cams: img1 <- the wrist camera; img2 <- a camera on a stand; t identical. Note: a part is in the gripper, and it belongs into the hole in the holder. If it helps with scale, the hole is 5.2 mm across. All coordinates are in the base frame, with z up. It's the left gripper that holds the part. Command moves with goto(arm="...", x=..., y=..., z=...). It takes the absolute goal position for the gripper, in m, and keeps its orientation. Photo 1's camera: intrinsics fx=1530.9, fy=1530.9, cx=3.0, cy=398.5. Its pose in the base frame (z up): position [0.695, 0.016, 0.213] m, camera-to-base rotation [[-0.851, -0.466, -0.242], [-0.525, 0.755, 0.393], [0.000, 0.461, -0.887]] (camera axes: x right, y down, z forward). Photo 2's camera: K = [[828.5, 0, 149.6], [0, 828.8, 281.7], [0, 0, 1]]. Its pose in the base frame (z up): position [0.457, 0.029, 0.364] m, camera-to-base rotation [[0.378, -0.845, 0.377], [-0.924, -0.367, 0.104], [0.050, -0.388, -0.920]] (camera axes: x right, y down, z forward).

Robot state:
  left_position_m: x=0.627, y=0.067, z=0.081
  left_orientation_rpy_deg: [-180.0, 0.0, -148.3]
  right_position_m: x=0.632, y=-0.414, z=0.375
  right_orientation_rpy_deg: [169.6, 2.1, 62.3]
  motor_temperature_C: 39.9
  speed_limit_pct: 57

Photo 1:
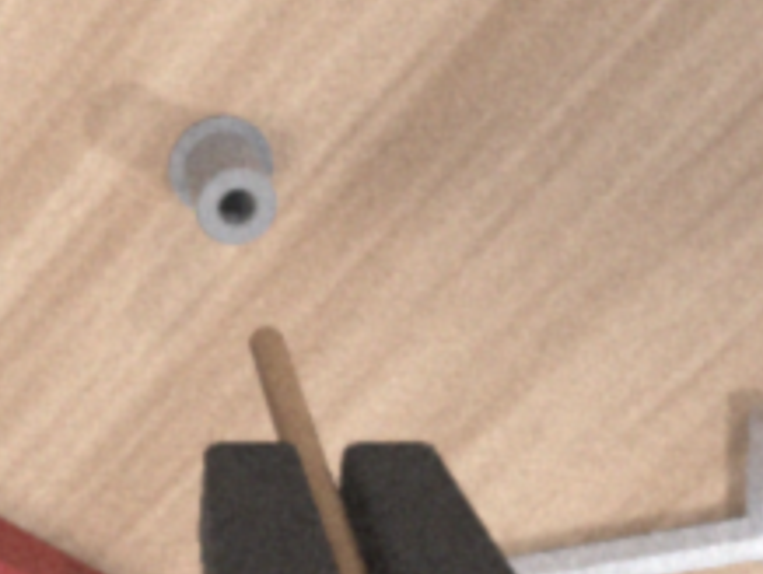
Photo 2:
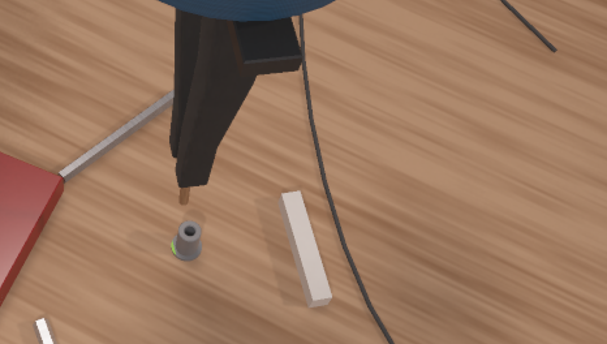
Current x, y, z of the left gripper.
x=0.627, y=0.067, z=0.081
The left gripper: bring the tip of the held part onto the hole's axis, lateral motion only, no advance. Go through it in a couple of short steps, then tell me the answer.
Now at x=0.627, y=0.067, z=0.081
Move by x=0.003, y=-0.005, z=0.000
x: 0.627 + 0.003 = 0.630
y: 0.067 - 0.005 = 0.062
z: 0.081 + 0.000 = 0.081
Answer: goto(arm="left", x=0.630, y=0.062, z=0.081)
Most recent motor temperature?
39.9 C
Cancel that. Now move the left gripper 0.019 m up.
goto(arm="left", x=0.627, y=0.067, z=0.100)
